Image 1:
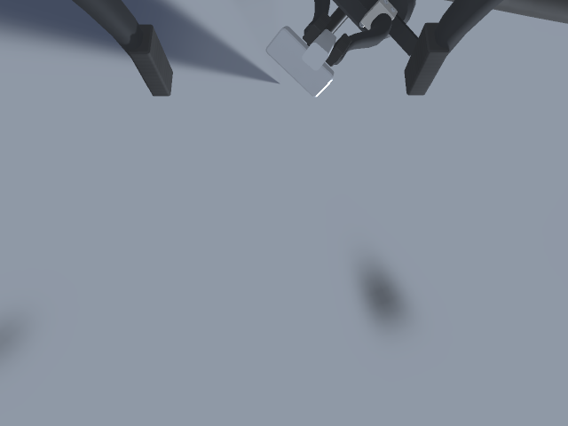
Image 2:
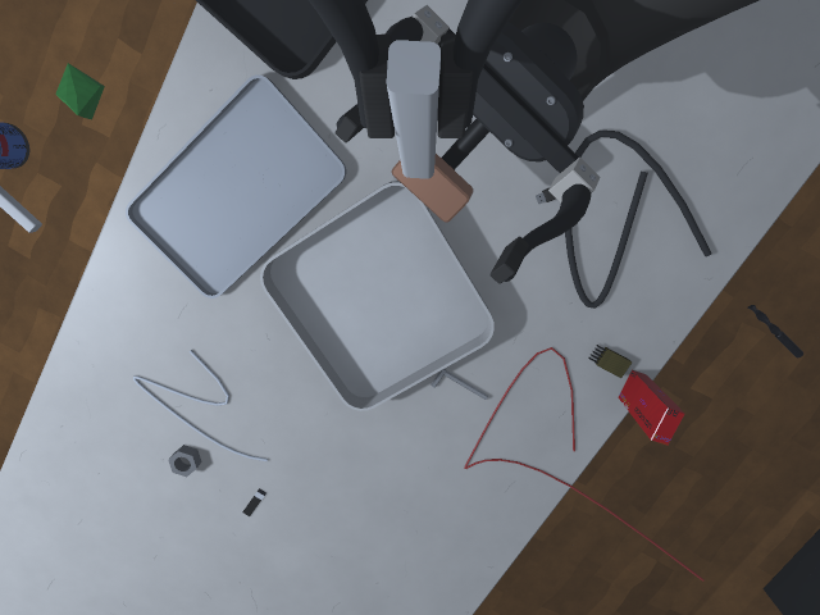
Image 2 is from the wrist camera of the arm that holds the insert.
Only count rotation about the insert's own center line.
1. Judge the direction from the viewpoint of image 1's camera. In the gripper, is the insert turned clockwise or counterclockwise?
Counterclockwise
